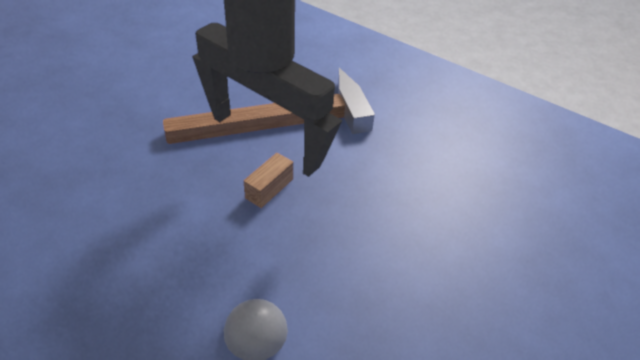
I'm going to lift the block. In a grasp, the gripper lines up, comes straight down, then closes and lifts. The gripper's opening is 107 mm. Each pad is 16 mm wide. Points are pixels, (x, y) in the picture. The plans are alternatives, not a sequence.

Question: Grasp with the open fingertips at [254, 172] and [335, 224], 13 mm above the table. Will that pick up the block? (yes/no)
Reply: yes

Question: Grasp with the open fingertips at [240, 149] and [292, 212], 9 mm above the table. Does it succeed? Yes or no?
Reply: Yes

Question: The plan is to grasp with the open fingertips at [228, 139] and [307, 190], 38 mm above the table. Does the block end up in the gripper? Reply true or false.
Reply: false

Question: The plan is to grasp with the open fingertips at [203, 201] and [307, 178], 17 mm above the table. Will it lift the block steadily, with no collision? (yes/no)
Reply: no

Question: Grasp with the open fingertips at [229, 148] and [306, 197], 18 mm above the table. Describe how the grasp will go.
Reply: It's held firmly, and lifts cleanly.

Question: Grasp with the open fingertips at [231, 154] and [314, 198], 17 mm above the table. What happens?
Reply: It's held firmly, and lifts cleanly.

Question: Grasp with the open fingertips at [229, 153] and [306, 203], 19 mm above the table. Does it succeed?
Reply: Yes.

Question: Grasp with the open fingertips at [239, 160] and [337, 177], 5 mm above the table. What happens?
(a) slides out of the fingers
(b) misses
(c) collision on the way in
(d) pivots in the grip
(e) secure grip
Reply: a

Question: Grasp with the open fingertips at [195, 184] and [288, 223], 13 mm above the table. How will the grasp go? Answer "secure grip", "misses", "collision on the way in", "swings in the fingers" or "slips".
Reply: misses

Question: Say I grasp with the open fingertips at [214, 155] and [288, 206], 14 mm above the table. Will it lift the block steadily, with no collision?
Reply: Yes
